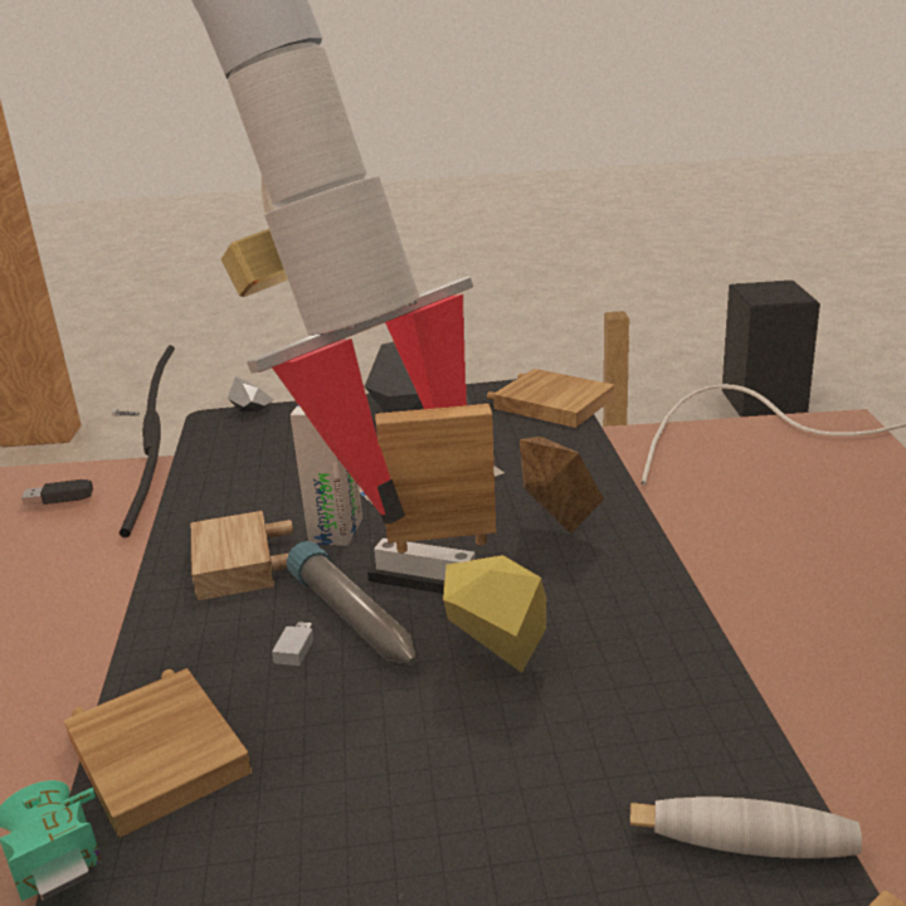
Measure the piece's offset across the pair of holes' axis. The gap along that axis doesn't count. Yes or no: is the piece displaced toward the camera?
Yes

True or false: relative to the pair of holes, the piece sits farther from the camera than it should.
False

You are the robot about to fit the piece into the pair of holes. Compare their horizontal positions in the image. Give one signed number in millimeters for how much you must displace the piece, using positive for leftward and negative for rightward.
+9.4 mm

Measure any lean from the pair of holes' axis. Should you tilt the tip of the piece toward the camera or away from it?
toward

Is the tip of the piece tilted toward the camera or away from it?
away

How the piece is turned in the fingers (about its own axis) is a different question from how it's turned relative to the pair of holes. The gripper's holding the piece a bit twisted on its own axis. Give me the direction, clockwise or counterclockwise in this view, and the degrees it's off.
Clockwise, 32°

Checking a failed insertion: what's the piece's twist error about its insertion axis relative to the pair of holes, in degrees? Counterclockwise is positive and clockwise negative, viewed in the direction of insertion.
26°

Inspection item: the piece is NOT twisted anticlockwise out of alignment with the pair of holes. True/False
False

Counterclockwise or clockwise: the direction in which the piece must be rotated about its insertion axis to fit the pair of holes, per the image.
clockwise
